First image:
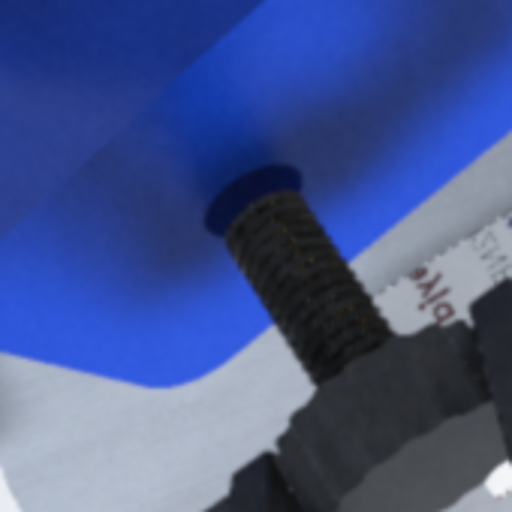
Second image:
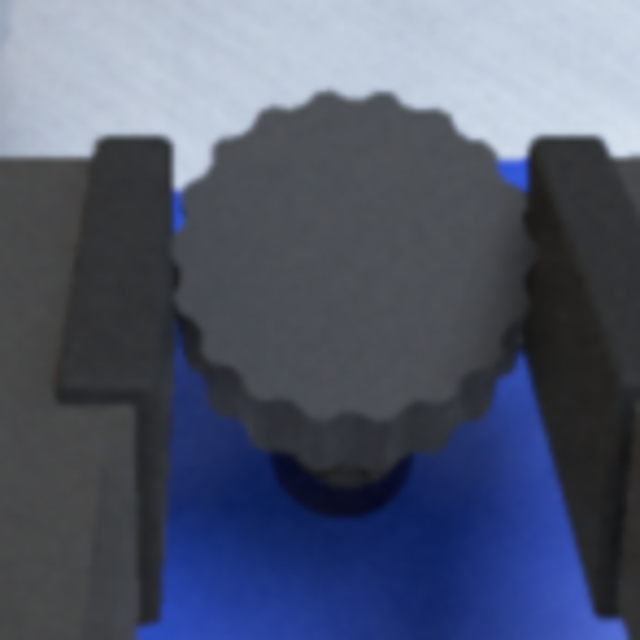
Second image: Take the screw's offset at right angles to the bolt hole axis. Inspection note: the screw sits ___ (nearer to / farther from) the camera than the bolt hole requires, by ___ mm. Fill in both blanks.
Farther from, 1 mm
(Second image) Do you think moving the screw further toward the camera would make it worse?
No
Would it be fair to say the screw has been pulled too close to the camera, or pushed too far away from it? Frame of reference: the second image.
pushed
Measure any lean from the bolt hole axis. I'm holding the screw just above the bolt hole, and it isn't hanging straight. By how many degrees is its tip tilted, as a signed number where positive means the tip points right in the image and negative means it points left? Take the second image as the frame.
2.2°
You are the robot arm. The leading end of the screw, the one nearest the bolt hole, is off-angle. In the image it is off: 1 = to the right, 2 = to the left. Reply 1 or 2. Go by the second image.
1
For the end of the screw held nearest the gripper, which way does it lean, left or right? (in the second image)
left
